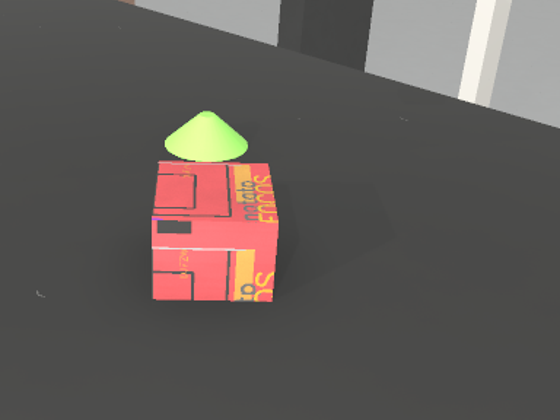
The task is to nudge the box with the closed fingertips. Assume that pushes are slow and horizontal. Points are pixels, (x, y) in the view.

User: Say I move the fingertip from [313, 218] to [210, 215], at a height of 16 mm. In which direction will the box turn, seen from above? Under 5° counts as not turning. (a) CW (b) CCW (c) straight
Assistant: b

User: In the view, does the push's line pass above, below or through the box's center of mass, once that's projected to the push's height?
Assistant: Above it

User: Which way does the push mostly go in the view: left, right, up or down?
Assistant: left
